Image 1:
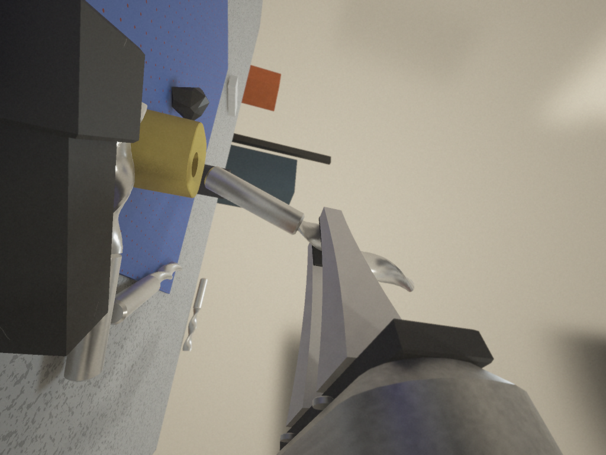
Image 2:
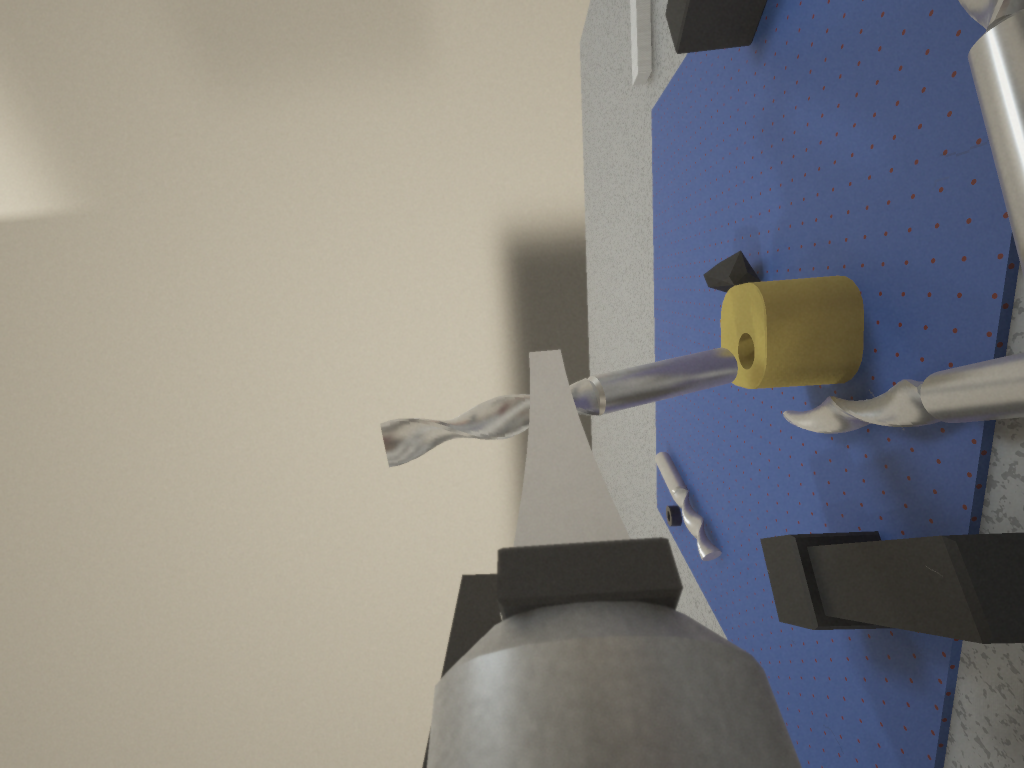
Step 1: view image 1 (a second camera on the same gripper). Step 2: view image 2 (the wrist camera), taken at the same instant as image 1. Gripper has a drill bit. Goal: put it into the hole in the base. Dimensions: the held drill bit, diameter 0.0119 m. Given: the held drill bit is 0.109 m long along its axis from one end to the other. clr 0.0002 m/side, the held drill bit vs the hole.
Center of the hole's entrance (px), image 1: (195,165)
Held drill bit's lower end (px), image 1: (210,176)
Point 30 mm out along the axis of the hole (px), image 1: (256,177)
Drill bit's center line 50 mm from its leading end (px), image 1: (301,226)
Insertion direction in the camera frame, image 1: [-0.96, -0.17, -0.21]
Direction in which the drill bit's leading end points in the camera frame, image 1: [-0.88, -0.48, -0.01]
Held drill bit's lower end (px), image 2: (726,365)
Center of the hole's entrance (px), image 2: (746,351)
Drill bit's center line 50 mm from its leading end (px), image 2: (589,397)
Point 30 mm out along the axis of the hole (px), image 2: (654,357)
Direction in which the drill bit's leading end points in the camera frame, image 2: [0.94, -0.20, 0.28]
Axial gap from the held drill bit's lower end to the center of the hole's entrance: 8.7 mm
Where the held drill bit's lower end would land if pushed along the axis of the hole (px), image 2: (754,363)
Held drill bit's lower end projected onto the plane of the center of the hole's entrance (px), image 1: (191,172)

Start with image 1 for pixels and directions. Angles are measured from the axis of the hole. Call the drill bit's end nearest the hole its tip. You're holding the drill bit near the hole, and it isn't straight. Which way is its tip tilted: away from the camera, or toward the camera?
away

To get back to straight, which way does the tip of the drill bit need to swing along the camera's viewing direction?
Toward the camera

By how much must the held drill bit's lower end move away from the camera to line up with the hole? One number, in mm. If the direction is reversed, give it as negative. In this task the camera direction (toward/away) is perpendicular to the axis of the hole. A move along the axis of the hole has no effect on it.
5.5

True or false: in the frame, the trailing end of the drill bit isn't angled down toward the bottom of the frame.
False

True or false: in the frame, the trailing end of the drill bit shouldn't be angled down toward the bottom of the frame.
True

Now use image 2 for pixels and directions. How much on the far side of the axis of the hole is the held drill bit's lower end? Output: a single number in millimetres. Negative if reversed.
-5.3
